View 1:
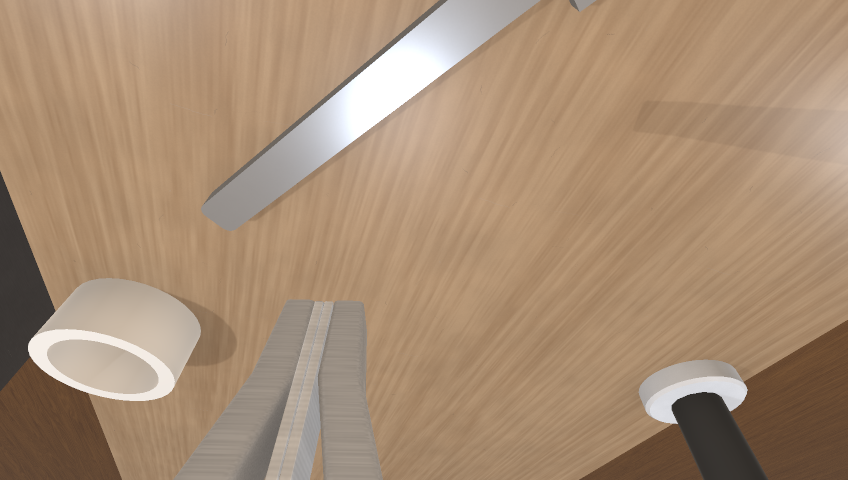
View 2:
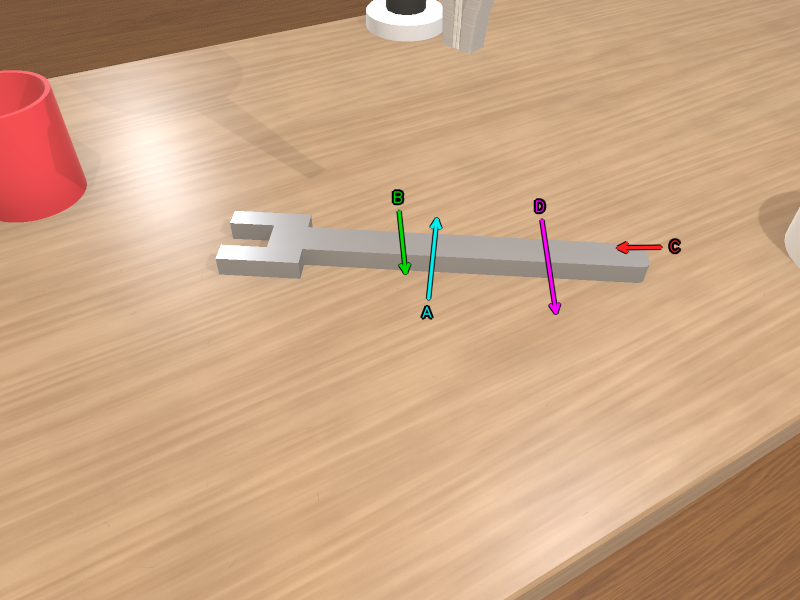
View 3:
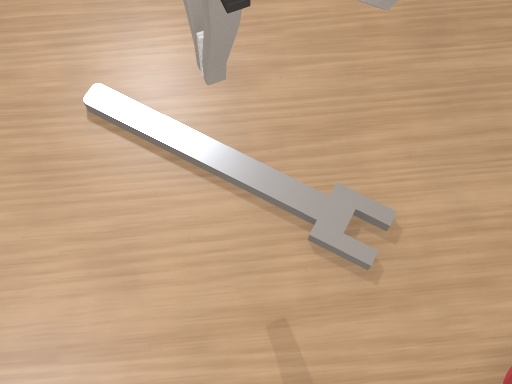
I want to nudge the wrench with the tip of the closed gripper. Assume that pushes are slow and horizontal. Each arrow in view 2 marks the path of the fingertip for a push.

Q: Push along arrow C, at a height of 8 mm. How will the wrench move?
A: It slides along with almost no turn.

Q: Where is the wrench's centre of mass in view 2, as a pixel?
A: (414, 251)
